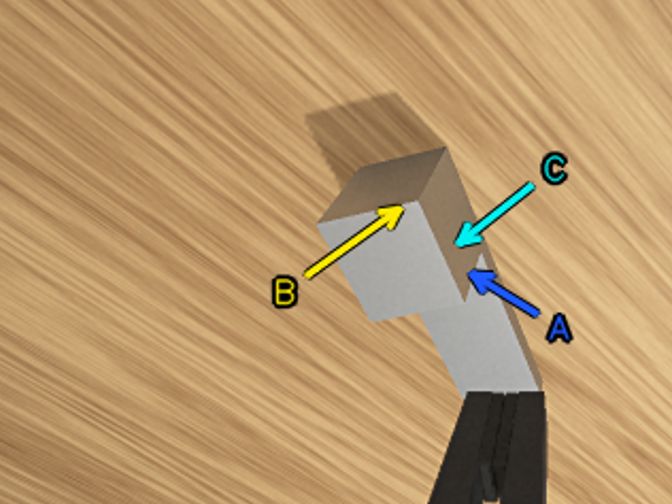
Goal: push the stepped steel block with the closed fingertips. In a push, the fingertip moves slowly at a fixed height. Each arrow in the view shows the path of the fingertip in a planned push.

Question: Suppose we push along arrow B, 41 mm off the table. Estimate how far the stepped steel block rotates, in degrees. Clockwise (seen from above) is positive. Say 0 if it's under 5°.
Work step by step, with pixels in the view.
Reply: The push goes from [307, 274] to [399, 209].
In the view, it goes mostly right.
The center of mass is at [432, 266]. Projected to the push's height, it's at [418, 300].
The push's line passes above the center of mass.
Pushing right, above the center of mass, turns it clockwise.
Answer: 32
